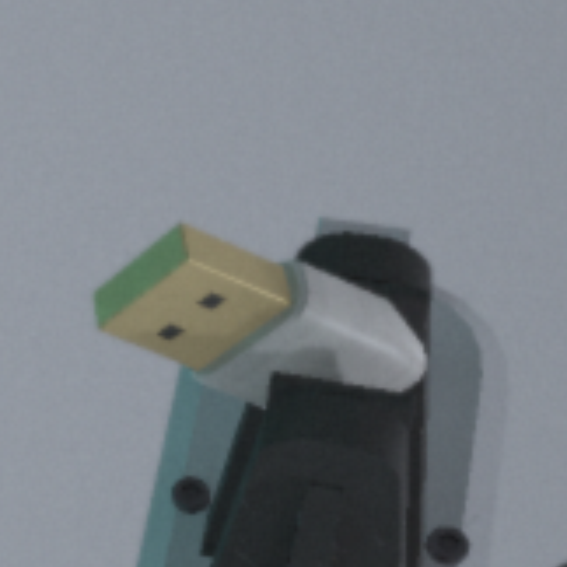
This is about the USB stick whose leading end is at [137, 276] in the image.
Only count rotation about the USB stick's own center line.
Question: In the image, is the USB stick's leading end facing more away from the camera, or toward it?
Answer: Toward

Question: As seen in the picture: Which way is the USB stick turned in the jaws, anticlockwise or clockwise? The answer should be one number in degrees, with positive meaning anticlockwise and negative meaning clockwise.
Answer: 17.0
